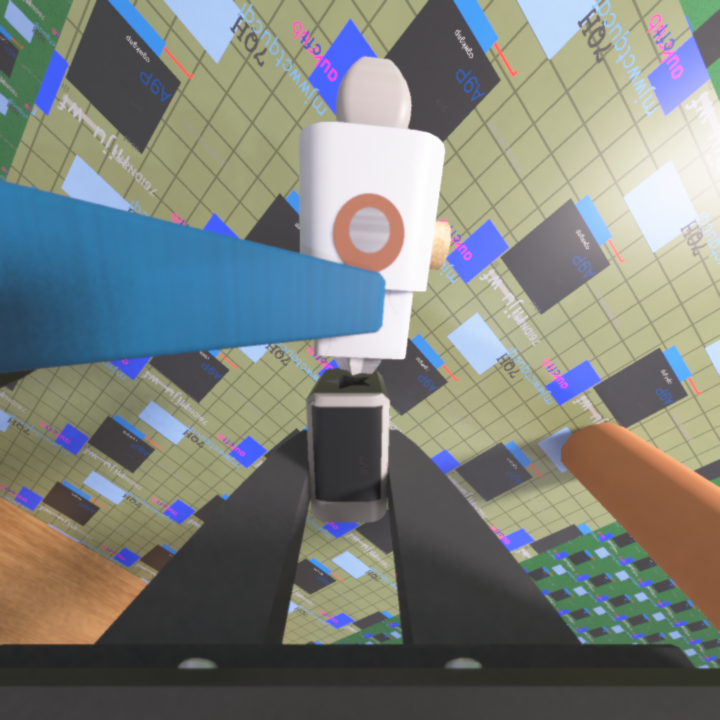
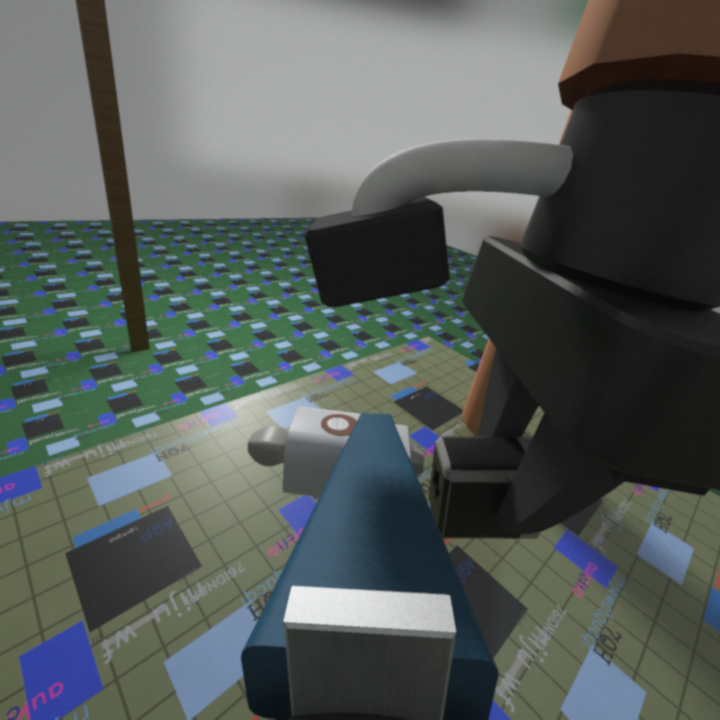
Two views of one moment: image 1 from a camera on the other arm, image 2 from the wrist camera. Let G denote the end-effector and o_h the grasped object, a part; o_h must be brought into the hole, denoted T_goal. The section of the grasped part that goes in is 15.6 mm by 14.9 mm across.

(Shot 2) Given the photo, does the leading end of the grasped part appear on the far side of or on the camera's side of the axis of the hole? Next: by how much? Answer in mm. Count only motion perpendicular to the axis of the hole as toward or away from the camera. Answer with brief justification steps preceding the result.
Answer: Shot 2: tip at (422, 464), hole at (436, 482)
Shot 1: tip at (357, 369), hole at (349, 381)
Let g be the gap along the axis, d the offset away from shot 2's camera, and s the offset downward in shot 2
s ≈ -7.6 mm
In shot 2 it looks 5.5 mm out along the axis: 0.98 g + 0.19 d = 5.5
In shot 1 it looks 2.5 mm across the axis (right is positive): 0.77 d - 0.64 s = 2.5
Solving: g = 6.2 mm, d = -3.1 mm
=> 3.1 mm to the camera's side
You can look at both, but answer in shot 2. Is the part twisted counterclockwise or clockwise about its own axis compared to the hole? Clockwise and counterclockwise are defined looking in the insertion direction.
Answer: Counterclockwise
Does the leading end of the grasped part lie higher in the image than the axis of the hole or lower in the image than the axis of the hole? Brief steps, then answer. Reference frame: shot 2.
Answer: Tip at (422, 464), hole at (436, 482)
Gap along the axis ≈ 6.2 mm
Pushed straight in, it lands at (436, 464)
Its miss has a component of 18.8 px up in the image
Scale that way ≈ 2.47 px/mm
Offset = 18.8 / 2.47 = 7.6 mm
=> Higher
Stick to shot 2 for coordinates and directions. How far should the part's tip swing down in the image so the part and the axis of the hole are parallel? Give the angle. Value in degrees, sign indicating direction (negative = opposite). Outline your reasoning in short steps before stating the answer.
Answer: Tip at (422, 464)
50 mm back along its center line: (304, 449)
If it were straight, that would be at (303, 463)
The difference has a component of 13.9 px up in the image
At about 2.45 px/mm, that's 13.9 / 2.45 = 5.7 mm
Its rear end leans asin(5.7 / 50) = 7° that way, so its tip points down in the image
=> -7
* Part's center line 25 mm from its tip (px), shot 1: (362, 287)
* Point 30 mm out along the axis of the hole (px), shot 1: (348, 293)
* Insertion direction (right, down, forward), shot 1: [0.00, 0.98, 0.20]
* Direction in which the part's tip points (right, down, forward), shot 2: [0.99, 0.12, -0.01]
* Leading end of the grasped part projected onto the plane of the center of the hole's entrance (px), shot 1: (357, 388)
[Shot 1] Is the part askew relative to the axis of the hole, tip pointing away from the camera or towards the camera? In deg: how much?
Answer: 6 deg away
